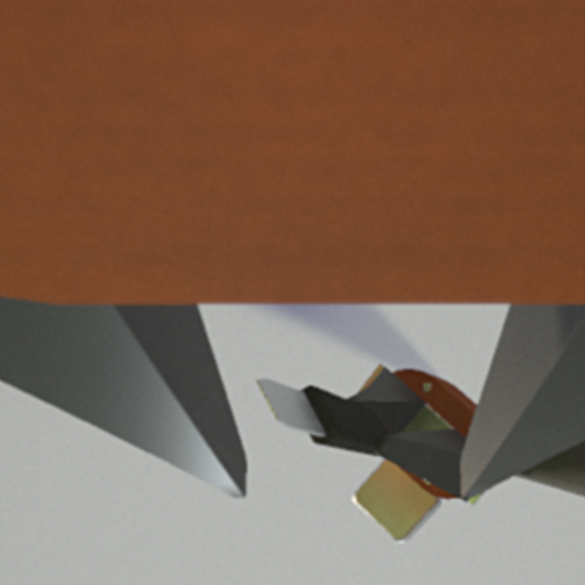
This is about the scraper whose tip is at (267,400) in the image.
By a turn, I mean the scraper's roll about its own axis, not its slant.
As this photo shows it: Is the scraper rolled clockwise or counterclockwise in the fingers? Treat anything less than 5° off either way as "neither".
Clockwise
